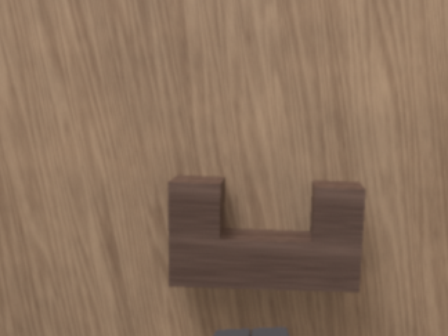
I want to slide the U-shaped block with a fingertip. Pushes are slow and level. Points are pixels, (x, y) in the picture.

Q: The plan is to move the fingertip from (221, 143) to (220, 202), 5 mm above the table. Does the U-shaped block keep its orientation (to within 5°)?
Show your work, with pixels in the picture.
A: In the picture, it goes mostly down.
The center of mass is at (266, 240).
The push's line passes left of the center of mass.
Pushing down, left of the center of mass, turns it counterclockwise.
Answer: No
